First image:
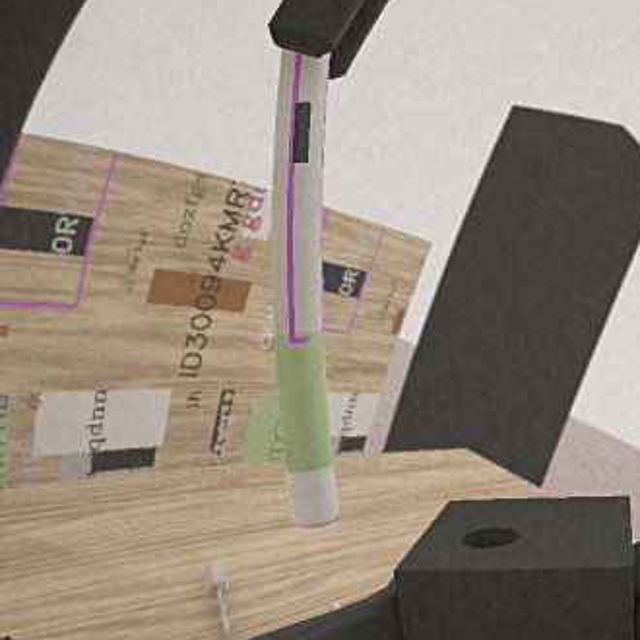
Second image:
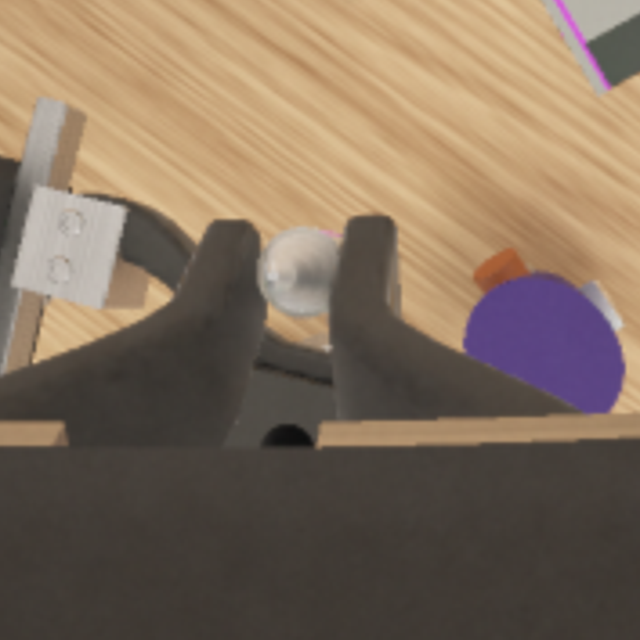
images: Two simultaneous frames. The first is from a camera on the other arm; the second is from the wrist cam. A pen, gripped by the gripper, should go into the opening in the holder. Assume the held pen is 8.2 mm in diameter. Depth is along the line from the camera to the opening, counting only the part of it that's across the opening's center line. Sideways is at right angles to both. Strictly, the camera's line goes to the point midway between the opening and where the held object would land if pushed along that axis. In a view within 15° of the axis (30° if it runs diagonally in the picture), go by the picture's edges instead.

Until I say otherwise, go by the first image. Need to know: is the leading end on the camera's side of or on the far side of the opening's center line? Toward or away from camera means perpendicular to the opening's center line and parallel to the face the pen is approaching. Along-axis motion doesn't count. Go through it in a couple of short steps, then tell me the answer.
Leading end at (315, 523), opening at (490, 537)
Gap along the axis ≈ 1.1 mm
Pushed straight in, it lands at (317, 529)
Its miss has a component of 34.2 px away from the camera
Scale that way ≈ 2.0 px/mm
Offset = 34.2 / 2.0 = 17.1 mm
Answer: Far side
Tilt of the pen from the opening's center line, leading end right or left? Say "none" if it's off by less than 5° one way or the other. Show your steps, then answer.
Leading end at (315, 523)
50 mm back along its center line: (296, 219)
If it were straight, that would be at (284, 220)
The difference has a component of 11.9 px right
At about 6.18 px/mm, that's 11.9 / 6.18 = 1.9 mm
Its rear end leans asin(1.9 / 50) = 2° that way, so its leading end points left
Answer: none
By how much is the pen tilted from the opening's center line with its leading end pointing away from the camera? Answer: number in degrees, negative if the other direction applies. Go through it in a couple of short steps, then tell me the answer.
Leading end at (315, 523)
50 mm back along its center line: (296, 219)
If it were straight, that would be at (284, 220)
The difference has a component of 0.3 px away from the camera
At about 1.19 px/mm, that's 0.3 / 1.19 = 0.3 mm
Its rear end leans asin(0.3 / 50) = 0° that way
Answer: 0
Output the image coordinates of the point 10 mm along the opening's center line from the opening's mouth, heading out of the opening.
(484, 472)
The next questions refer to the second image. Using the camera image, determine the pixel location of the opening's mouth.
(287, 450)
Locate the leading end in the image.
(369, 265)
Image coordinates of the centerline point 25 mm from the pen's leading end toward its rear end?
(355, 267)
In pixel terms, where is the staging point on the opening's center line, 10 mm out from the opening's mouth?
(277, 458)
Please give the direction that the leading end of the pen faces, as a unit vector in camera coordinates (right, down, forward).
[0.01, 0.05, 1.00]
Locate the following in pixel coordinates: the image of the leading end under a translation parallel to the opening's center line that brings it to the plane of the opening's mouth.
(370, 265)
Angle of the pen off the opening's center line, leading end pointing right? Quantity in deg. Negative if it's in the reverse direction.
-1
